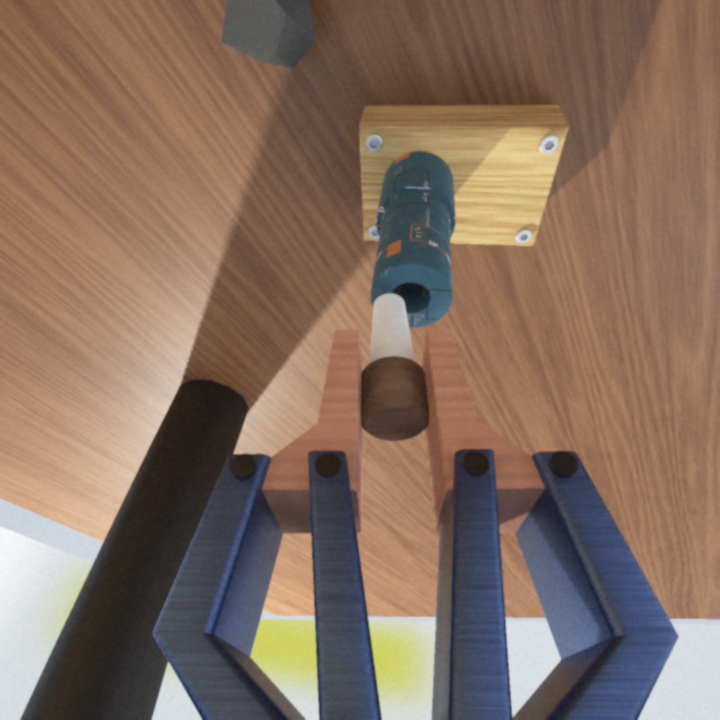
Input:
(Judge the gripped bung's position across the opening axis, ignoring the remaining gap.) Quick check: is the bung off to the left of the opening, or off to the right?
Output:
It's off to the left.
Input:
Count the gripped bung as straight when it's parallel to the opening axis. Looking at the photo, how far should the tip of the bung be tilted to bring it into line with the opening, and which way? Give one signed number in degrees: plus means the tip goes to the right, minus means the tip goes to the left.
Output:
6°
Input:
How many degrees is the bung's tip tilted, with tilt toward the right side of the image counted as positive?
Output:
-6°
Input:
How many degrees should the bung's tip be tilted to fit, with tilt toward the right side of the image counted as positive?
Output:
6°
